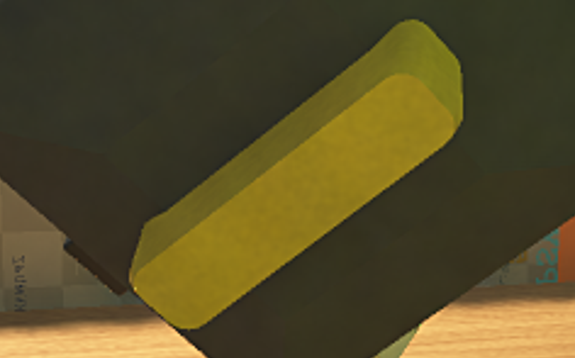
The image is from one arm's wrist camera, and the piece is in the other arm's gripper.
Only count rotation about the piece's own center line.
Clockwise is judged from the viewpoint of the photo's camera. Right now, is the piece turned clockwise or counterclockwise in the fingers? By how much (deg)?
32° counterclockwise
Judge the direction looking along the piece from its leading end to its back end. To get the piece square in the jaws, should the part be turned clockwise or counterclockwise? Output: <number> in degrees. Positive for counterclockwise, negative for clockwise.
-32
